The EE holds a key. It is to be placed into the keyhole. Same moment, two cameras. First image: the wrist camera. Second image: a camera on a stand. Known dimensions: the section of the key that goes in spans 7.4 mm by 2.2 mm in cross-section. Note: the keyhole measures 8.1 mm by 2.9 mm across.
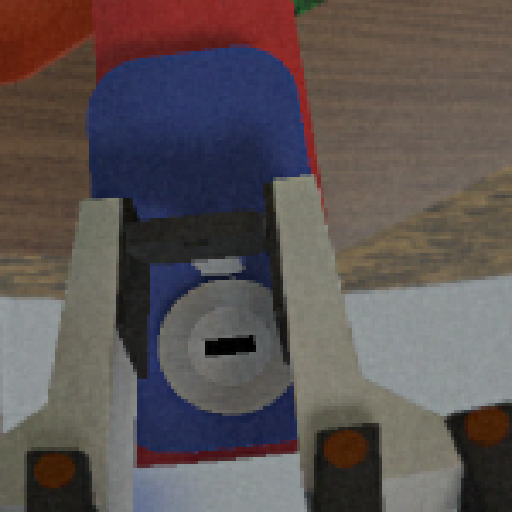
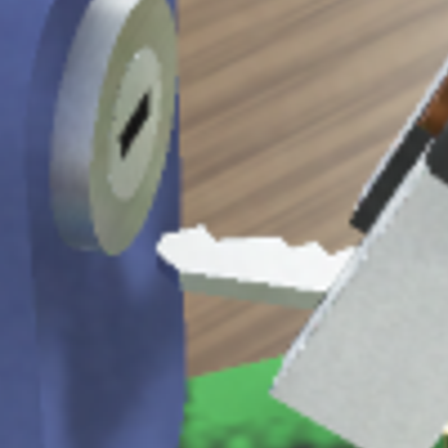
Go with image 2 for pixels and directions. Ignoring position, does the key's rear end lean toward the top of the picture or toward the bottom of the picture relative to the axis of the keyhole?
Up
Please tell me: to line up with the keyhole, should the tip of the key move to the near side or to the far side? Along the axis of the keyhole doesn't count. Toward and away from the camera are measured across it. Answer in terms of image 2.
Near side
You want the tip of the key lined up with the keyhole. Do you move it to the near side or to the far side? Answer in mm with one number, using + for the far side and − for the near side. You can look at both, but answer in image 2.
-7.5
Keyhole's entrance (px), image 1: (229, 346)
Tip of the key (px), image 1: (223, 268)
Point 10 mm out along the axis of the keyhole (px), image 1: (224, 340)
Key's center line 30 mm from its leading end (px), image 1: (198, 238)
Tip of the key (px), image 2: (160, 252)
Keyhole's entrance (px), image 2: (135, 124)
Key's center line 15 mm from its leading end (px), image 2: (321, 275)
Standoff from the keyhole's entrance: 2.2 mm
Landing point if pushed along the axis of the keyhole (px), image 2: (137, 248)
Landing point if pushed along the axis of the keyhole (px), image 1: (224, 270)
